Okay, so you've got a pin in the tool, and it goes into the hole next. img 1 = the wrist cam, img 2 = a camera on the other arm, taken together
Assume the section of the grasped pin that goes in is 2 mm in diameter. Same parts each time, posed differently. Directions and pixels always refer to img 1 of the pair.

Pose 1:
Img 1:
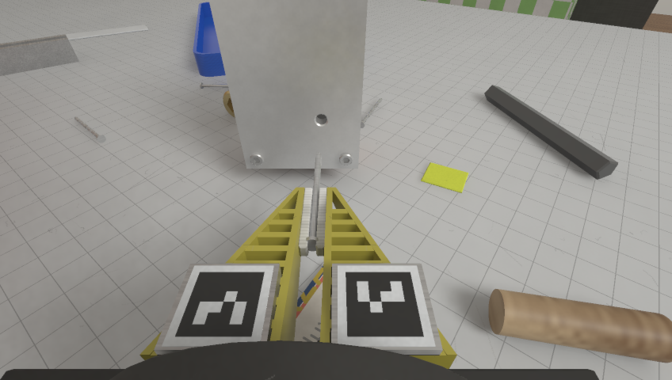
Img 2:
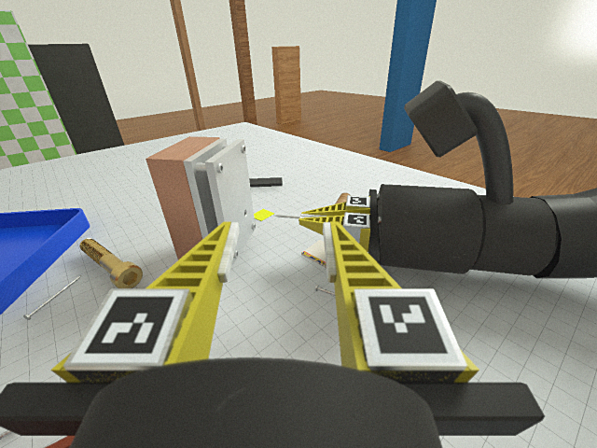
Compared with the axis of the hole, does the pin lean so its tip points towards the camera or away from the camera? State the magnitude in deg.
0.0°
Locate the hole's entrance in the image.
[321, 120]
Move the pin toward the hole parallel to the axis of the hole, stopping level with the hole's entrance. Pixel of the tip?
[321, 120]
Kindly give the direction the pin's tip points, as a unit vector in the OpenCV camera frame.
[0.00, -0.65, 0.76]

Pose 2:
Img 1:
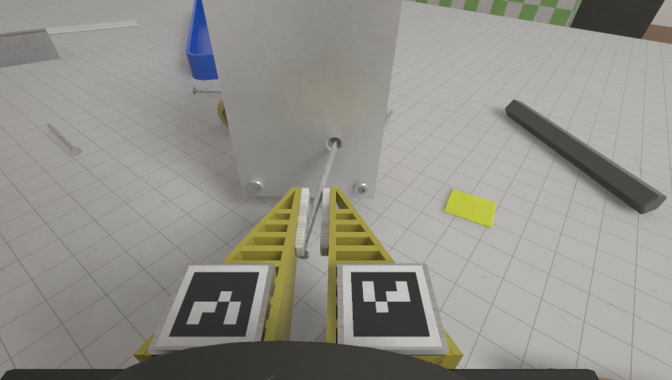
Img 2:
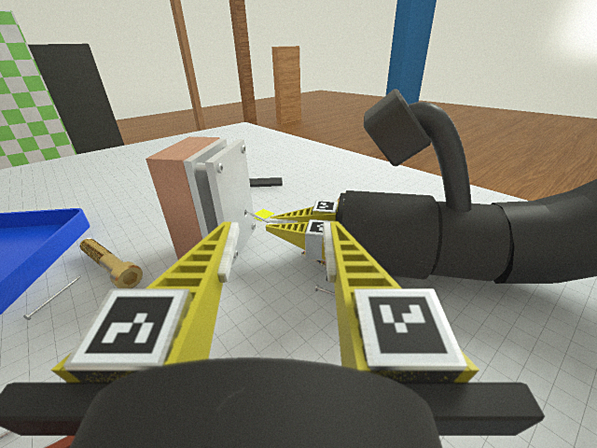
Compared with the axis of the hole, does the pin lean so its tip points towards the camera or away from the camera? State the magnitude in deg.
towards, 15.3°
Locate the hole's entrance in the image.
[334, 144]
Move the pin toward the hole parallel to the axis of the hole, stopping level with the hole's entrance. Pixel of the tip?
[336, 140]
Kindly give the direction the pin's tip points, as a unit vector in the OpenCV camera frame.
[0.23, -0.80, 0.55]

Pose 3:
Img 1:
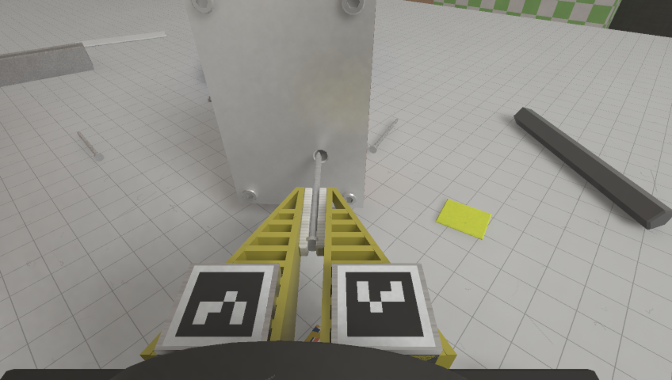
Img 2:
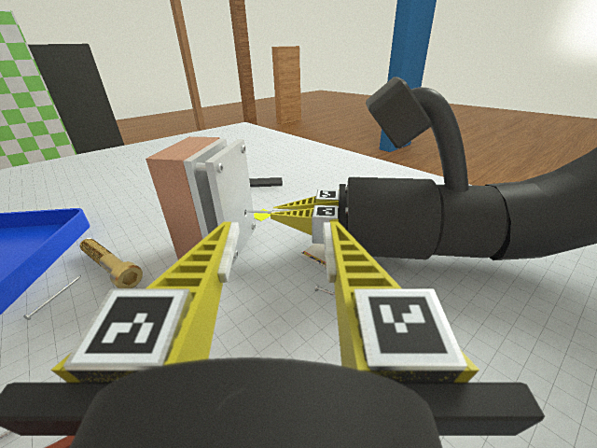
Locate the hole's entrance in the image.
[320, 156]
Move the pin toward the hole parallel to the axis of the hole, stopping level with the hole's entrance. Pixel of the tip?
[319, 151]
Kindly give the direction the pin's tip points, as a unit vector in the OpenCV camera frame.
[0.00, -0.65, 0.76]

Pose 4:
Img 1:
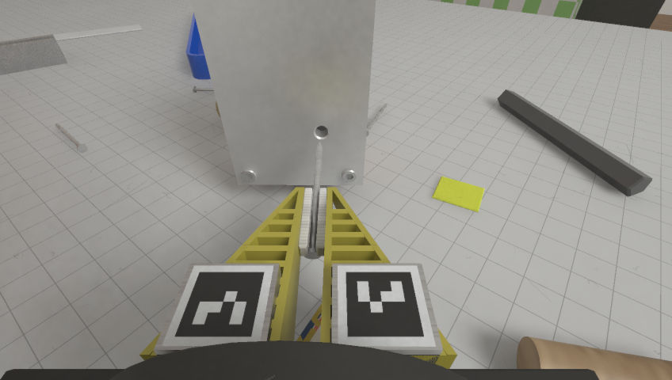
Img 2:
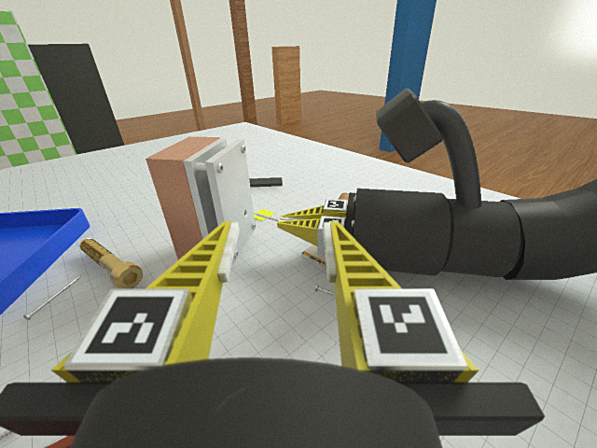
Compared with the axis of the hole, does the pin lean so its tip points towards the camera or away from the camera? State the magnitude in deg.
towards, 12.7°
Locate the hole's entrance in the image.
[321, 132]
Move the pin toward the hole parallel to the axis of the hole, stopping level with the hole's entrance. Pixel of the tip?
[320, 131]
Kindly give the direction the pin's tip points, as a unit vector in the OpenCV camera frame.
[0.02, -0.80, 0.60]

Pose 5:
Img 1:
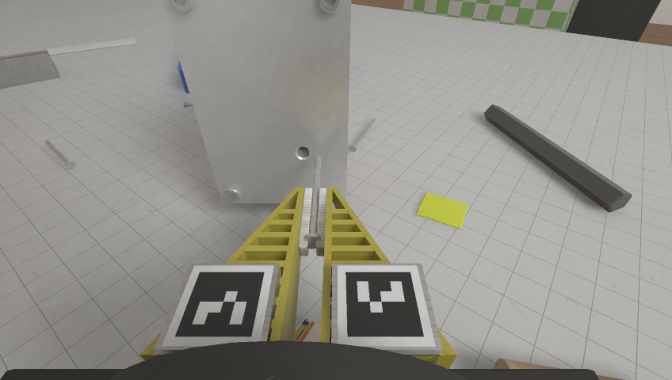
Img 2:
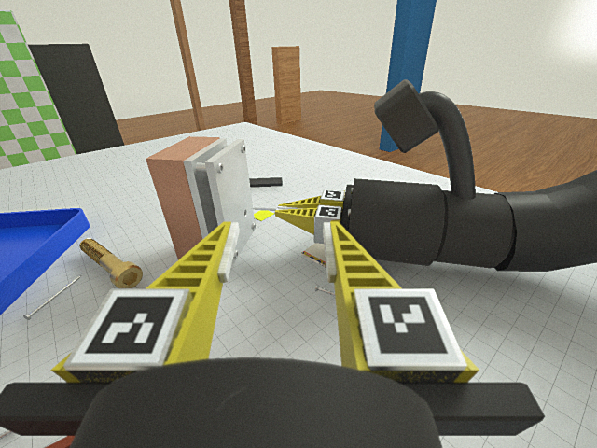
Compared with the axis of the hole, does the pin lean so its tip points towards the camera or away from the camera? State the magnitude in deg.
away, 1.5°
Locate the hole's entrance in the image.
[303, 153]
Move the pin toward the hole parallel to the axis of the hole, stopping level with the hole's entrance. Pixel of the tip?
[318, 149]
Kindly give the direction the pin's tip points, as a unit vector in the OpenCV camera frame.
[-0.01, -0.61, 0.79]
